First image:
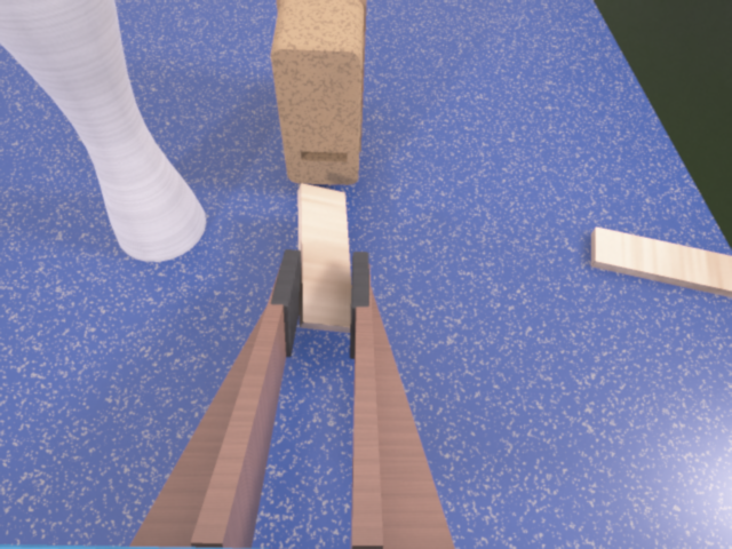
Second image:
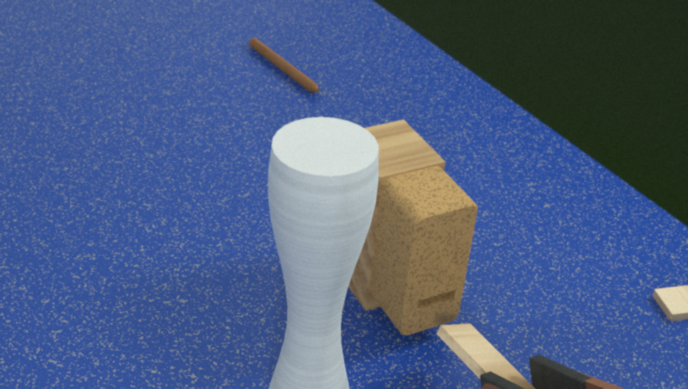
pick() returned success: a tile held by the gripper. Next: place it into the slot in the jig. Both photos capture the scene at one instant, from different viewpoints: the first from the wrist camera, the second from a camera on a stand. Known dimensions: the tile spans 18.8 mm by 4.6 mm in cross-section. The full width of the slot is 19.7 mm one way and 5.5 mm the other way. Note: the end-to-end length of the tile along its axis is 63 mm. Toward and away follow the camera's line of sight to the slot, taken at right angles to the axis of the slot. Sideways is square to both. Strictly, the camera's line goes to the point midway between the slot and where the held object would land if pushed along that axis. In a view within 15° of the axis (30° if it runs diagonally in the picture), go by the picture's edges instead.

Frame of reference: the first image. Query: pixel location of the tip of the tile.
[321, 191]
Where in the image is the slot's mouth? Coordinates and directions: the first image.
[323, 156]
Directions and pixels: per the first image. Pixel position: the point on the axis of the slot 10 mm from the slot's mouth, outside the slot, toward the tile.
[322, 174]
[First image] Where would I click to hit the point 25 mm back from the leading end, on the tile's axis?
[323, 240]
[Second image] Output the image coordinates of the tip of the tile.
[453, 328]
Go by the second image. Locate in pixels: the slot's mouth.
[436, 299]
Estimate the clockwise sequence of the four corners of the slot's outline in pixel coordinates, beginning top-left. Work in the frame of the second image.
[418, 300], [455, 289], [453, 298], [417, 309]
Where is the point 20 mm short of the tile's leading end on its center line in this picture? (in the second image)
[481, 356]
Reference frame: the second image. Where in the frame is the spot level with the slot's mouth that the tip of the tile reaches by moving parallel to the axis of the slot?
[435, 306]
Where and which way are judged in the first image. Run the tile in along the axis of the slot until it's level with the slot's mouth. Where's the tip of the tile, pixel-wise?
[323, 163]
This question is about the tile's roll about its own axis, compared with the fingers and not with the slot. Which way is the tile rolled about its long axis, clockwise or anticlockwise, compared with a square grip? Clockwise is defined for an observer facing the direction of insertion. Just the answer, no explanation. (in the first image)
Clockwise
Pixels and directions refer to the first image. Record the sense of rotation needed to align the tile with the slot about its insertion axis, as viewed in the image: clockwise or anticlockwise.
anticlockwise
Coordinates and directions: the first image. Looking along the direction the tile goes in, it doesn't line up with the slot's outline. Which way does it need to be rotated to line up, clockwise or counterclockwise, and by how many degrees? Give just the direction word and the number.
counterclockwise 21
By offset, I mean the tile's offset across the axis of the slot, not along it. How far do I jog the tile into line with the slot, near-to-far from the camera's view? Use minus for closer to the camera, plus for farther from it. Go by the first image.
-3.8 mm
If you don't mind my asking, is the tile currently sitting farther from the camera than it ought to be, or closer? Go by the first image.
farther
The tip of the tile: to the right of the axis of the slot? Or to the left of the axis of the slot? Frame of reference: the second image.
Left
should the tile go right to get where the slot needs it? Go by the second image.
yes
